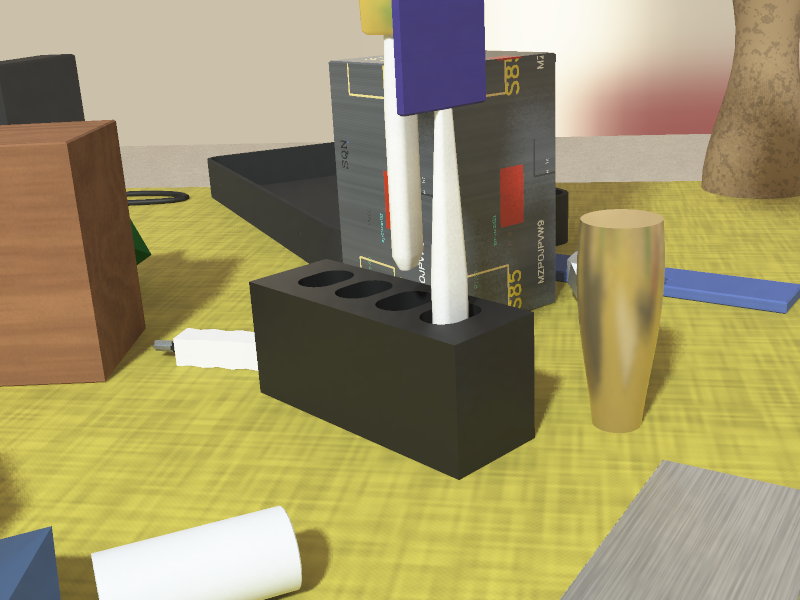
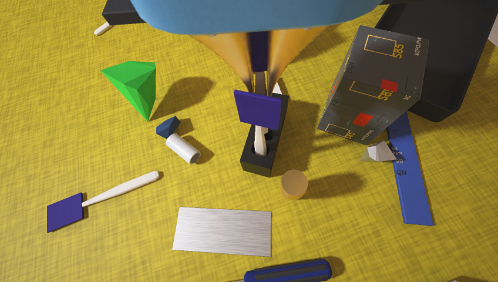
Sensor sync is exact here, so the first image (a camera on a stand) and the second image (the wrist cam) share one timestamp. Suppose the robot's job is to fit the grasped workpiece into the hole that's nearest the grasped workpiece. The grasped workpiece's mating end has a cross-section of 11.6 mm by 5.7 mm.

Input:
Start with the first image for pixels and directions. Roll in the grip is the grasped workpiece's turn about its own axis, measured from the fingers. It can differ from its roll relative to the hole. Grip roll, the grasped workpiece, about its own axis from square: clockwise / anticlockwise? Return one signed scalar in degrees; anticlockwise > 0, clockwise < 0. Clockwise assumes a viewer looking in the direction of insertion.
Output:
0
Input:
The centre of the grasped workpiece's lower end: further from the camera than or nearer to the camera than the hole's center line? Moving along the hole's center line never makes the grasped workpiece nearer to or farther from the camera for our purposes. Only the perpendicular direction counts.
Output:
Nearer
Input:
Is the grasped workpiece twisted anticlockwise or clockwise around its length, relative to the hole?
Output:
Anticlockwise
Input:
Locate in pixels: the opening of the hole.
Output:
[405, 300]
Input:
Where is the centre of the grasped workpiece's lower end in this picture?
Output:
[408, 266]
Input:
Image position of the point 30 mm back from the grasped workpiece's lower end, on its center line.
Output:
[403, 158]
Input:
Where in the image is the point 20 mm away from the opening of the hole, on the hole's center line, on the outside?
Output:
[401, 232]
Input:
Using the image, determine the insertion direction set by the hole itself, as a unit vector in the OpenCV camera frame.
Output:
[0.05, 0.95, 0.32]
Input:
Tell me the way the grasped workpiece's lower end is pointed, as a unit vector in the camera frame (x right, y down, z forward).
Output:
[0.05, 0.95, 0.32]
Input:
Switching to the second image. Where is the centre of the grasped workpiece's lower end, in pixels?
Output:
[262, 132]
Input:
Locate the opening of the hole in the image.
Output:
[264, 134]
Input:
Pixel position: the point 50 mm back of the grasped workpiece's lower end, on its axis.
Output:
[261, 105]
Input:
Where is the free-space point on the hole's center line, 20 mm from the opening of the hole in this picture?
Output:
[264, 125]
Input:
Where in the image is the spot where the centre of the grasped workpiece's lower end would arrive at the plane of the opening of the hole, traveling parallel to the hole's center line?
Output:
[262, 137]
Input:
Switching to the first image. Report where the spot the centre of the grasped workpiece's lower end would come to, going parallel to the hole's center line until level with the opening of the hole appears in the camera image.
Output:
[410, 305]
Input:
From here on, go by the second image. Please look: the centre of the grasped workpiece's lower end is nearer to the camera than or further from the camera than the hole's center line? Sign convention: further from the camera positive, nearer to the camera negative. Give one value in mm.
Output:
-3.3
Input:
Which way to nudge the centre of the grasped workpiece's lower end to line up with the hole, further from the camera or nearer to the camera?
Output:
Further
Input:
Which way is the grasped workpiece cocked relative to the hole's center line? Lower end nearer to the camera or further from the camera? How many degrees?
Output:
0°
